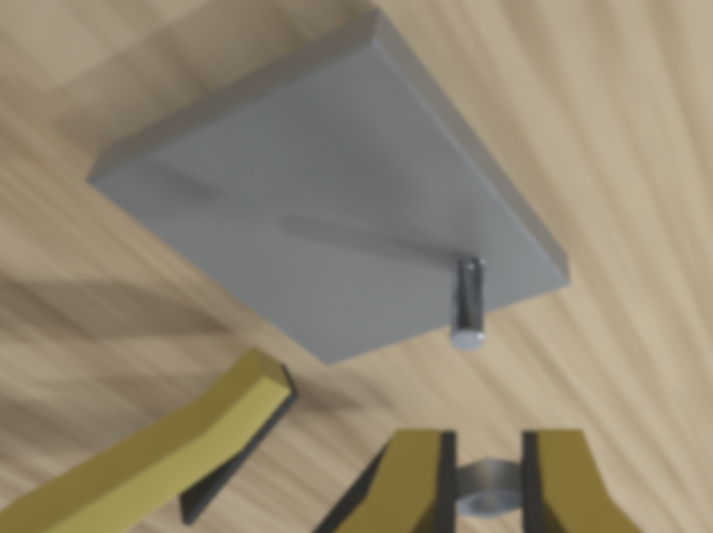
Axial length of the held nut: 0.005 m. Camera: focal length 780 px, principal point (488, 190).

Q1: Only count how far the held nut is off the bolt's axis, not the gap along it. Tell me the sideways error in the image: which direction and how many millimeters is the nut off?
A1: Right, 3 mm

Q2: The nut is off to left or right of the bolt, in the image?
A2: Right

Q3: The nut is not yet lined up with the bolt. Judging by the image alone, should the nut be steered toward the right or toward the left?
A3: Toward the left

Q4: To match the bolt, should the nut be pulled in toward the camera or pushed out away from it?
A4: Pulled in

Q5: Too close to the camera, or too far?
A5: Too far.

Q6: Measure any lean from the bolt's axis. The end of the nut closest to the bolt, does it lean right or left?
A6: It leans left.

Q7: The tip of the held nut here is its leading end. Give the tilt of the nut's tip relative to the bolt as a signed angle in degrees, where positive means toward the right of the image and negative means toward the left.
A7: -6.5°

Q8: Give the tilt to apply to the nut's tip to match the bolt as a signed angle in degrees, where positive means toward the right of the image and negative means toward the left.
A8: +6.5°
